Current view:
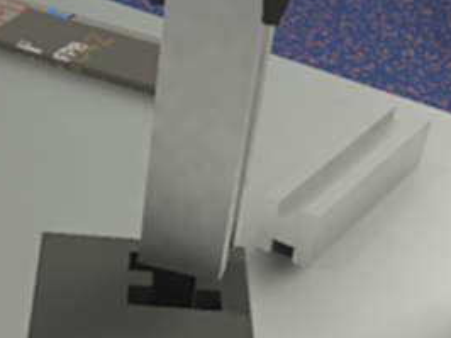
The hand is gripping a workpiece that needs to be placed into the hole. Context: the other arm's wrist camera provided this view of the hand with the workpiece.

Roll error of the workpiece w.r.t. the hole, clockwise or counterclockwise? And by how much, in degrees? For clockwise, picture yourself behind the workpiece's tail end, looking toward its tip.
17° clockwise

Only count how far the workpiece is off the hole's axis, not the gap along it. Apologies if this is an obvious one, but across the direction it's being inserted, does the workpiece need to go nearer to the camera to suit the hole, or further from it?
nearer

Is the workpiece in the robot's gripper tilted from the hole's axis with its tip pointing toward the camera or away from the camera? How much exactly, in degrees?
0°
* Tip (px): (189, 250)
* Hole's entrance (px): (174, 280)
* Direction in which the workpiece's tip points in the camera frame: [-0.03, 0.78, 0.62]
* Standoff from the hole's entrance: 7 mm
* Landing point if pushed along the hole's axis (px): (185, 276)
